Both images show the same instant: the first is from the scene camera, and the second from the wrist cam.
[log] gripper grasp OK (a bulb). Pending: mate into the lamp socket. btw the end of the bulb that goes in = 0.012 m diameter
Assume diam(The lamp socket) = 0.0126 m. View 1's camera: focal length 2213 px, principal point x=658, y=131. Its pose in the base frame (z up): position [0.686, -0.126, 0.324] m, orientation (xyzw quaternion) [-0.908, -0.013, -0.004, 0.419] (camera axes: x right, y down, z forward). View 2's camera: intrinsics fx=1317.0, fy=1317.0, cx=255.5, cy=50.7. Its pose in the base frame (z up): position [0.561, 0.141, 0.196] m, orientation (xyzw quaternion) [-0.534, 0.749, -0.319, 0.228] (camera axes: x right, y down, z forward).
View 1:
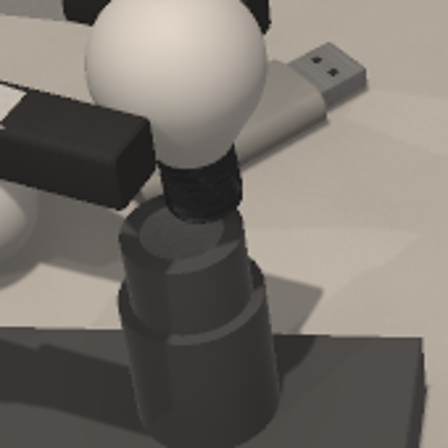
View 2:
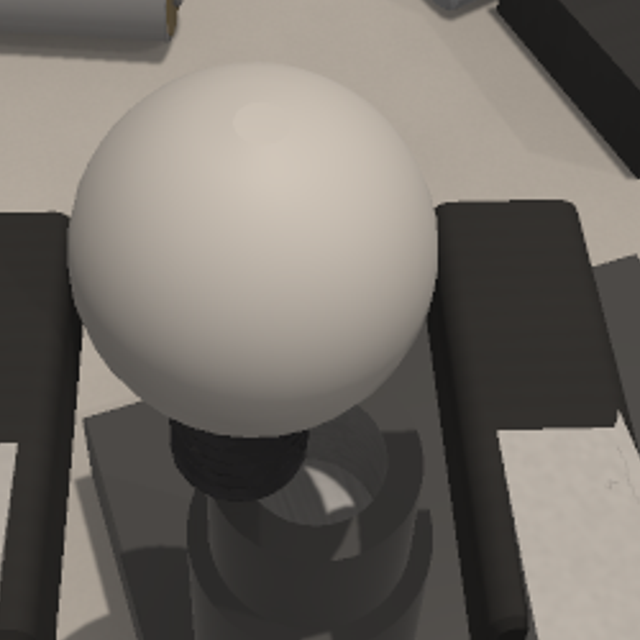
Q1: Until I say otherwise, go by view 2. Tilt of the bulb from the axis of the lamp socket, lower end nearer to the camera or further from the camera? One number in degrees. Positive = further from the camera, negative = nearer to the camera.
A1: 1
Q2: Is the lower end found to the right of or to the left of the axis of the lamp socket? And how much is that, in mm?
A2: 6.4 mm left
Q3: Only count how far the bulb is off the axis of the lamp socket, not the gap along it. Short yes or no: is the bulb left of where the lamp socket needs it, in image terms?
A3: Yes
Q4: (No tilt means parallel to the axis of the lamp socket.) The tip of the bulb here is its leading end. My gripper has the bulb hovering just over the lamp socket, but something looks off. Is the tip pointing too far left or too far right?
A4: Too far left.
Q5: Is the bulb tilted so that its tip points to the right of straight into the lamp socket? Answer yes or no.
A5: no
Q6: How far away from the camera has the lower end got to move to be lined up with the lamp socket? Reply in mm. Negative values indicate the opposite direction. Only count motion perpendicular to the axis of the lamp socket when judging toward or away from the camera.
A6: -0.5
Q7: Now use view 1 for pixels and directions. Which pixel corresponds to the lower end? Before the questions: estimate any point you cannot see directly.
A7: x=205, y=198
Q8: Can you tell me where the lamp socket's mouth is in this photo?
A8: x=181, y=231
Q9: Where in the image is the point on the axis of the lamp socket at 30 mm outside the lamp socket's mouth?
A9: x=156, y=76
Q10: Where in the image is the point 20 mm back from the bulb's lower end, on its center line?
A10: x=184, y=101
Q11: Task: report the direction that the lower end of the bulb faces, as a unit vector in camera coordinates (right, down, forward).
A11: [0.01, 0.74, 0.68]
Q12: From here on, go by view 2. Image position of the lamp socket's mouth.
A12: x=313, y=455
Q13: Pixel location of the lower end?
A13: x=238, y=439
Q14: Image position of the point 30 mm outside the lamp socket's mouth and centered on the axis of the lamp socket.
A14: x=327, y=235
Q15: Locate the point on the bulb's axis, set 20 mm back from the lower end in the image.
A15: x=248, y=304
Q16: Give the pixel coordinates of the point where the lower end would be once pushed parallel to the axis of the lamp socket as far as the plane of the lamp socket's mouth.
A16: x=238, y=448
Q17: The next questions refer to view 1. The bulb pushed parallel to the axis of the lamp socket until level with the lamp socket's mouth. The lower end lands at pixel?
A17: x=206, y=205
